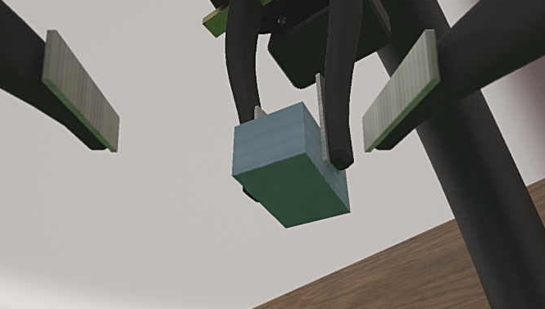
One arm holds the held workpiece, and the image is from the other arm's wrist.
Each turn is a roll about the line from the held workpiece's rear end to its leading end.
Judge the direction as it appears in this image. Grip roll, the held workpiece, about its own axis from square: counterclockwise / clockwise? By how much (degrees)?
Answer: 8° clockwise

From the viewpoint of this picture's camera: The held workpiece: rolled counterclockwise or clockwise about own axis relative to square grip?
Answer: Clockwise
